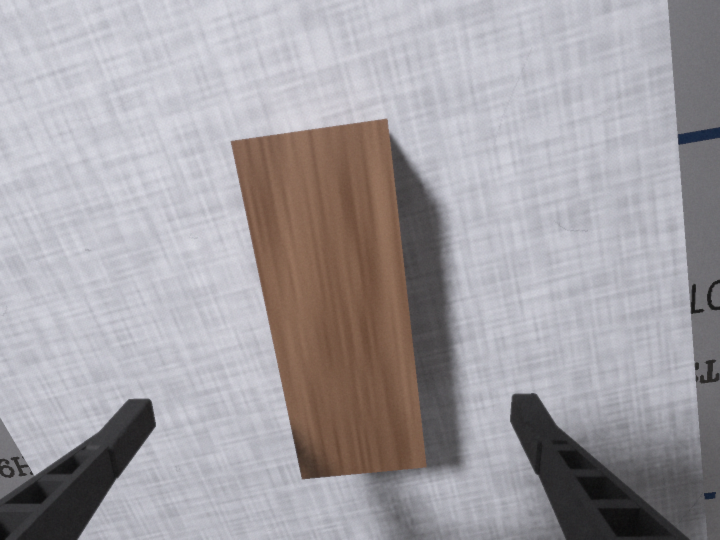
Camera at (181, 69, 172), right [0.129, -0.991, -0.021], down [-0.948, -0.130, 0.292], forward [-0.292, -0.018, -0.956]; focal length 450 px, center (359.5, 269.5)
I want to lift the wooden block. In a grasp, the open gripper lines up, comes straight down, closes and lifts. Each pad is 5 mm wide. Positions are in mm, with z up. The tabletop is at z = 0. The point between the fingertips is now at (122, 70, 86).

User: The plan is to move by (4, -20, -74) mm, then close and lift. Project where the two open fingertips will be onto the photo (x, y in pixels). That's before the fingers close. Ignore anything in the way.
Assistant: (297, 293) and (506, 289)

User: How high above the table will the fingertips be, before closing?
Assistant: 12 mm

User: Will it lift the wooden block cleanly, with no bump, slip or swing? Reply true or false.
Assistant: false

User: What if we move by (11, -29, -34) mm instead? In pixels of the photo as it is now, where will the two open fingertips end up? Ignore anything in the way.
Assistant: (306, 322) and (581, 317)

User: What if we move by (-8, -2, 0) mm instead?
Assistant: (165, 442) and (512, 439)

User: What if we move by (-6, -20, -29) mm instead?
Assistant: (269, 378) and (544, 374)
